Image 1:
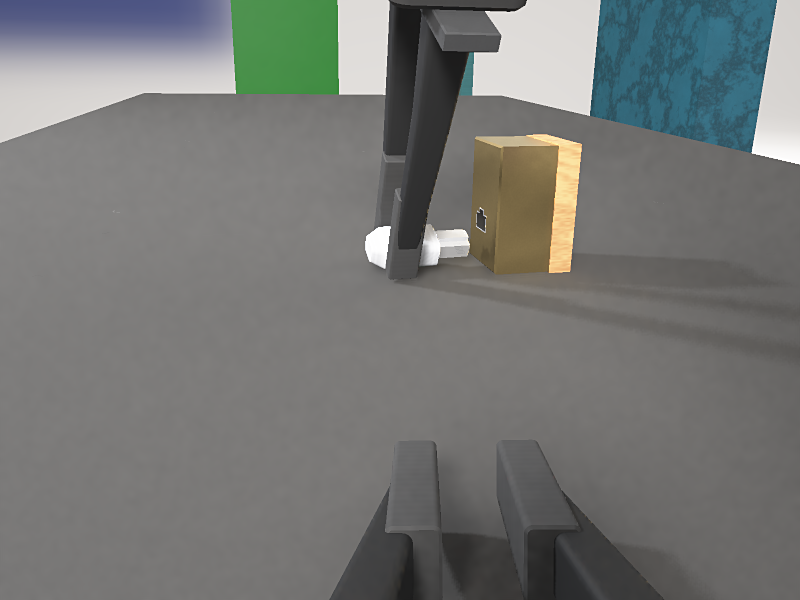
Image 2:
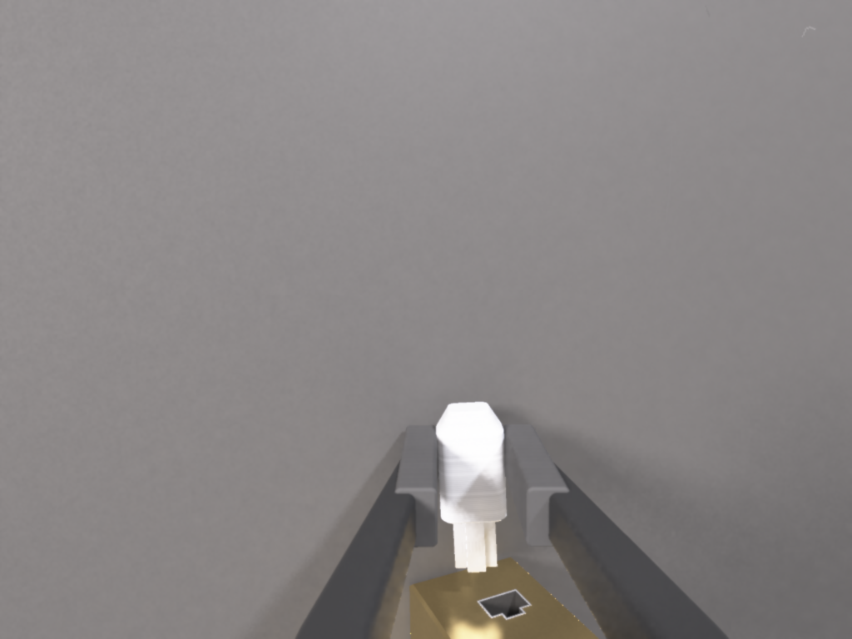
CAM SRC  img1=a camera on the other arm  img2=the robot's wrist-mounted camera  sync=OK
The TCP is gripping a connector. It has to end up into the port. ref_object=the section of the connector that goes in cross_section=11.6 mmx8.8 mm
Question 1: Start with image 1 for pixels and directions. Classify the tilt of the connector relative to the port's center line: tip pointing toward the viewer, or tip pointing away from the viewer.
away
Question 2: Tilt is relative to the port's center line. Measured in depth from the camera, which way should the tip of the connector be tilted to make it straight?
Toward the camera
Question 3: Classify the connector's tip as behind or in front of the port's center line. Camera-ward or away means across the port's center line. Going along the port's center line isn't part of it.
in front
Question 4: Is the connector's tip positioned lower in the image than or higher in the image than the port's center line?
lower
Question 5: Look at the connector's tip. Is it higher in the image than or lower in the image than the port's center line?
lower
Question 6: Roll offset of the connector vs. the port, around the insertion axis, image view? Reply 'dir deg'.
cw 25
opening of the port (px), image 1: (481, 221)
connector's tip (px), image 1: (464, 242)
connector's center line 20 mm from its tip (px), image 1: (423, 245)
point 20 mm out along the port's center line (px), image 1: (439, 223)
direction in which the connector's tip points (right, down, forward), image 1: [0.96, -0.08, 0.27]
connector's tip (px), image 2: (475, 560)
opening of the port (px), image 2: (504, 603)
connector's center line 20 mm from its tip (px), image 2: (472, 495)
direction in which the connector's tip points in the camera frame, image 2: [0.06, 0.99, 0.14]
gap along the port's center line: 8.9 mm
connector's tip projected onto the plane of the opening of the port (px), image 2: (475, 589)
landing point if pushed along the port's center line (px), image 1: (483, 241)
